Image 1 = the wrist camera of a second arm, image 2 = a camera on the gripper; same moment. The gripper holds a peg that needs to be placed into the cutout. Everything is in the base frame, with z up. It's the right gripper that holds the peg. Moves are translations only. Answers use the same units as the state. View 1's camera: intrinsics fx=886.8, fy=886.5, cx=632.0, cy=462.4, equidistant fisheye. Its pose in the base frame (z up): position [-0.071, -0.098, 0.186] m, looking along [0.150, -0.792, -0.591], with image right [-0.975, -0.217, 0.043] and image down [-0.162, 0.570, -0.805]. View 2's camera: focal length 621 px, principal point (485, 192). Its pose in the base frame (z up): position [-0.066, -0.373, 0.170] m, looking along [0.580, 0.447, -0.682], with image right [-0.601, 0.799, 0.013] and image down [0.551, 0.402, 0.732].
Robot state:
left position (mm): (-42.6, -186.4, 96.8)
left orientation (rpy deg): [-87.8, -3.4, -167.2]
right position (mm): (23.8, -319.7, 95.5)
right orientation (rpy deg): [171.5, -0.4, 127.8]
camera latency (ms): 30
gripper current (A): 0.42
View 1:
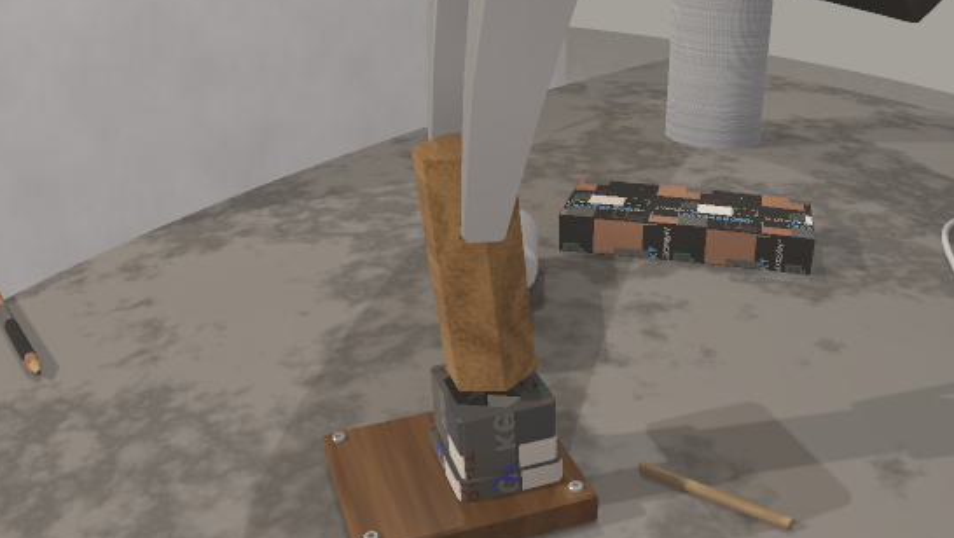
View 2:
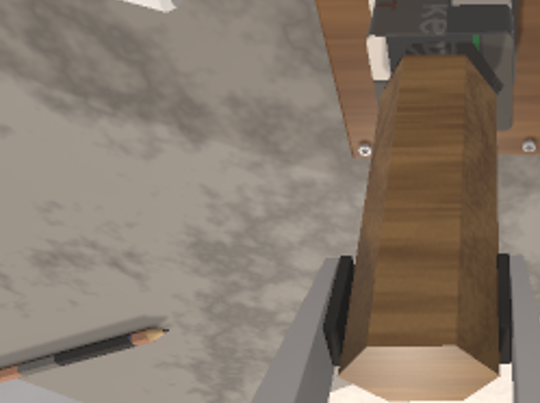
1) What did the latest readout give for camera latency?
30 ms

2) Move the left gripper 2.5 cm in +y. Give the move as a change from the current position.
(0.0, 25.0, 0.0)

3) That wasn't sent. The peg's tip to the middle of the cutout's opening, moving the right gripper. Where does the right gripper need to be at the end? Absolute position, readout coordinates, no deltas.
(23.7, -318.3, 91.4)
